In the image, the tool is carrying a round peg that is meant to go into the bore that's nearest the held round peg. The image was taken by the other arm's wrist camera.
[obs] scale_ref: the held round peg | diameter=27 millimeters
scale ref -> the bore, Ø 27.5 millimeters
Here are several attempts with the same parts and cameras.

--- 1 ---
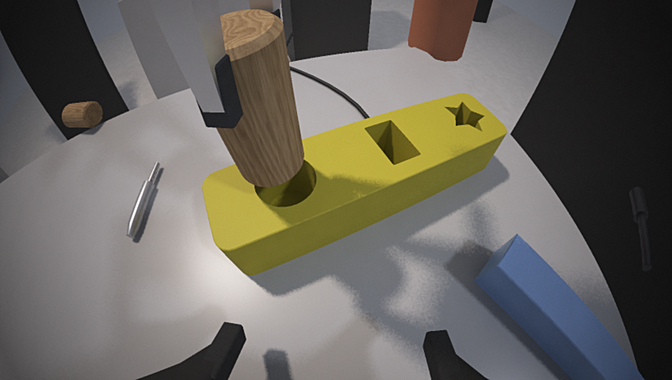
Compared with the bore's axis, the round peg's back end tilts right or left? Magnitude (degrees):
left, 3 degrees

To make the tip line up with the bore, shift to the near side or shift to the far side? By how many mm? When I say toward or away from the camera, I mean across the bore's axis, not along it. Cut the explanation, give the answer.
near side, 2.5 mm

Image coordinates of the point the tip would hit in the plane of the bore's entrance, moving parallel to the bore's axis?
x=276, y=177

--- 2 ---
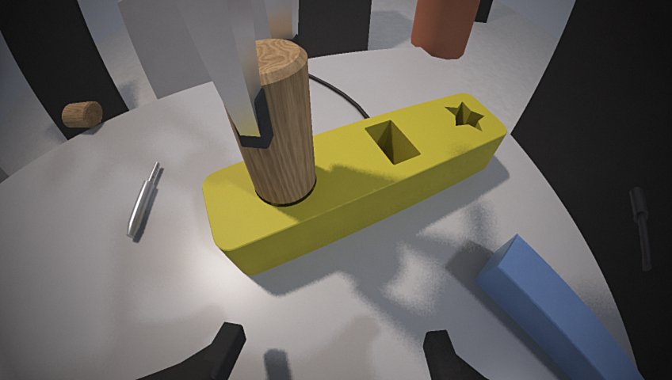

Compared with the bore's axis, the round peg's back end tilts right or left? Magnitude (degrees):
0 degrees

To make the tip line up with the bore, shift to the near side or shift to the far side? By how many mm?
0.0 mm

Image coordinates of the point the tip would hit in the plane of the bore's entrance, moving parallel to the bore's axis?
x=284, y=179
